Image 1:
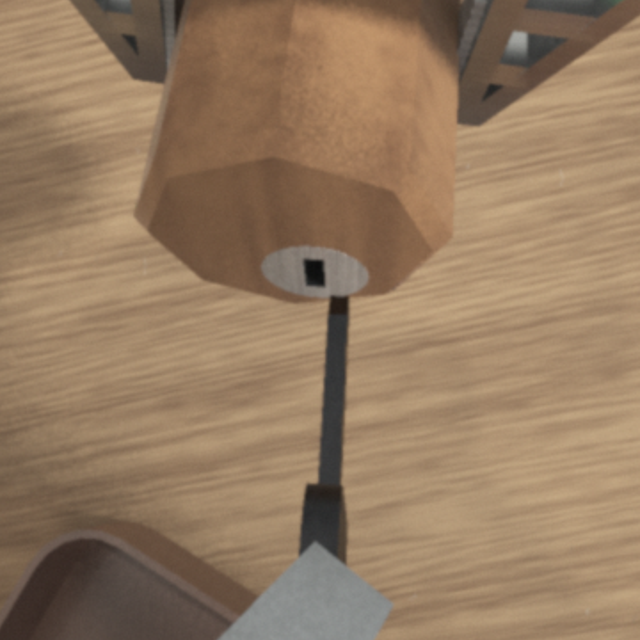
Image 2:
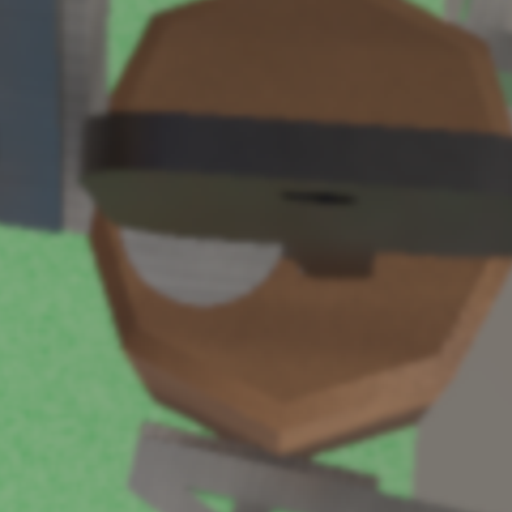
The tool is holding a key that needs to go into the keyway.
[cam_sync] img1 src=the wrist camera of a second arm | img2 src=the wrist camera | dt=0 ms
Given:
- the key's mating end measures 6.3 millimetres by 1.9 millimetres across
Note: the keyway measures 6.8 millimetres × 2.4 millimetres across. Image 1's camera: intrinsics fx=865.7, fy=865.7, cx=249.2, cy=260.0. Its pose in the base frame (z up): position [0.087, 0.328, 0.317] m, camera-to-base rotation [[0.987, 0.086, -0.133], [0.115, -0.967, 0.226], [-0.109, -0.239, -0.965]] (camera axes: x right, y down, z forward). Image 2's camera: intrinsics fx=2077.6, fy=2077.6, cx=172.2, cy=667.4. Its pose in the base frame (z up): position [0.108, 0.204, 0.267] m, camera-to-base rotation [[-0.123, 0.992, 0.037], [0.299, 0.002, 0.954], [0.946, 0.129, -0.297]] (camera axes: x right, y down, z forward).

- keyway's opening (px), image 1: (314, 273)
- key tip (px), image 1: (340, 299)
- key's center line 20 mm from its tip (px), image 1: (329, 501)
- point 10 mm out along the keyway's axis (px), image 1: (305, 353)
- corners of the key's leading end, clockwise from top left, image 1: (330, 295), (349, 296), (349, 303), (330, 303)
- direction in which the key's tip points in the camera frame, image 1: [0.09, -0.89, 0.44]
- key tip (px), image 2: (328, 265)
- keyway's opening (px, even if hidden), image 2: (204, 220)
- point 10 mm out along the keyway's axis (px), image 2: (199, 193)
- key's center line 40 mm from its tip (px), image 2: (321, 168)
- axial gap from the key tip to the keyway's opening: 8 mm
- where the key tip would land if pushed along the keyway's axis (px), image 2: (325, 282)
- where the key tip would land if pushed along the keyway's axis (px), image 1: (346, 234)

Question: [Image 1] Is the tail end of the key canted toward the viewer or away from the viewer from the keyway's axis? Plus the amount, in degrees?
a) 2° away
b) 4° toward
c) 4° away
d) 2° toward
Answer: a

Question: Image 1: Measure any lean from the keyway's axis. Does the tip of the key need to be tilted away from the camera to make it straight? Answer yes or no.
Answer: yes

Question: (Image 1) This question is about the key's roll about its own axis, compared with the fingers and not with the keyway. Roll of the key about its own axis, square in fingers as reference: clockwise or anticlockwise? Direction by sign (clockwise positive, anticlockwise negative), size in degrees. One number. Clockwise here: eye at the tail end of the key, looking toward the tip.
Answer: -4

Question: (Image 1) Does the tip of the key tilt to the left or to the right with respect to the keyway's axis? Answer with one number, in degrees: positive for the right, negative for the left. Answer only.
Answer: -3

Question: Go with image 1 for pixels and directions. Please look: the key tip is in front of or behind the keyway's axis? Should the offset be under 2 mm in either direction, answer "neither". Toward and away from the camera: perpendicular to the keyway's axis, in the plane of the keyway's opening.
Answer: in front

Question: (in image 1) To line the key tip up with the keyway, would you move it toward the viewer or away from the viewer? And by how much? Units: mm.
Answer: away, 10 mm

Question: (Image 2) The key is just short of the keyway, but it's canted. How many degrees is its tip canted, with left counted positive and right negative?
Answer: -2°

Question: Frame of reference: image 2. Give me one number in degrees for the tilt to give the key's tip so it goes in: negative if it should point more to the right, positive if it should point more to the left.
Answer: +2°
